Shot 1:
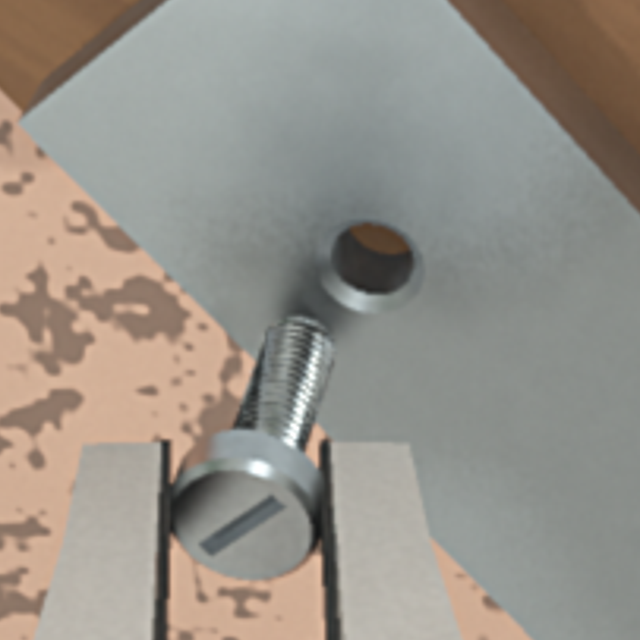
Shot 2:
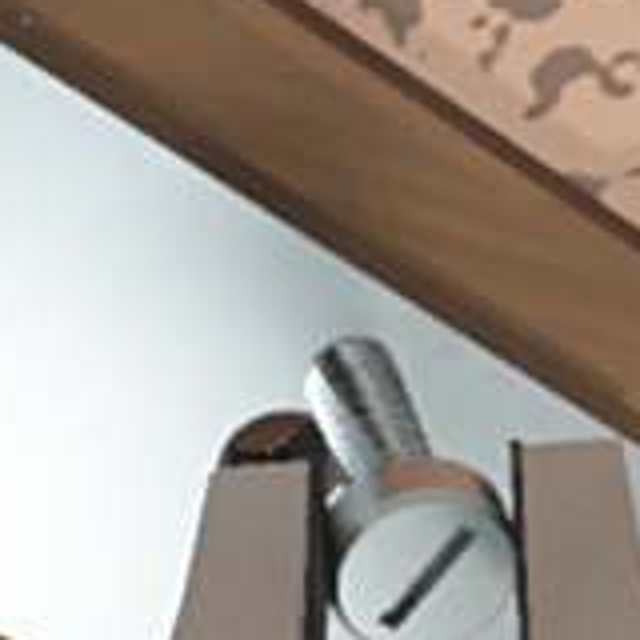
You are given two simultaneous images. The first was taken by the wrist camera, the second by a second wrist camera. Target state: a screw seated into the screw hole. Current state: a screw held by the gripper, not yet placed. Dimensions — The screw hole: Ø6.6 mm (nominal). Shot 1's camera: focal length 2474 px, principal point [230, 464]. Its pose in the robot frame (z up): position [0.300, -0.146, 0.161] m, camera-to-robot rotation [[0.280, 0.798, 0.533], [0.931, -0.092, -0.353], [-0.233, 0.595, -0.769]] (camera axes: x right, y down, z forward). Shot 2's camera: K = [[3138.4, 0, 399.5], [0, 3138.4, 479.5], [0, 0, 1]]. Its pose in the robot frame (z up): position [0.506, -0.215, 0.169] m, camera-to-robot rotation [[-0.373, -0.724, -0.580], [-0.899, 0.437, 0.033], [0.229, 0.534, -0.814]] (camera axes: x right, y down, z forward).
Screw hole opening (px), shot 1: [369, 266]
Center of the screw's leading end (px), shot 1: [299, 345]
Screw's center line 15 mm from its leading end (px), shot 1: [262, 459]
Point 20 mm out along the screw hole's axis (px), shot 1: [316, 415]
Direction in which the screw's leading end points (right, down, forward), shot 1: [0.20, -0.60, 0.77]
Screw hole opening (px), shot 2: [281, 466]
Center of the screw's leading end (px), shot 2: [351, 374]
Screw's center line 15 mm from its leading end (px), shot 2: [399, 503]
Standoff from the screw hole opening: 2 mm
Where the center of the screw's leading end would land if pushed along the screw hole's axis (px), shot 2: [345, 358]
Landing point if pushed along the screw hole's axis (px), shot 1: [304, 332]

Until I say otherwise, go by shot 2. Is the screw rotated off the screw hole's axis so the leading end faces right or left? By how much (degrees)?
2° right

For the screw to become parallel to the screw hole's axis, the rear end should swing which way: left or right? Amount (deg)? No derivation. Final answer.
2° right

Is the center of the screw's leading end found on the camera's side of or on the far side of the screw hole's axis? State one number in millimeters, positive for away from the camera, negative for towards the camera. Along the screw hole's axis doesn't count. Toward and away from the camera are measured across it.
-6

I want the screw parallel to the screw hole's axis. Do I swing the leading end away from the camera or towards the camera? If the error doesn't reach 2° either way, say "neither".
neither

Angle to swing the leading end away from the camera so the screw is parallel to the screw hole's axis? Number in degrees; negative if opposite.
-1

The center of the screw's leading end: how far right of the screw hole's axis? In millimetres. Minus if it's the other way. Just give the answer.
6

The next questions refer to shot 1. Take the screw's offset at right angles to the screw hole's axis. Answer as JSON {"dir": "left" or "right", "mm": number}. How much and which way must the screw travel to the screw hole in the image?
{"dir": "right", "mm": 3}

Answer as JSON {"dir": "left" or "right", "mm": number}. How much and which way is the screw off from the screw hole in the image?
{"dir": "left", "mm": 3}
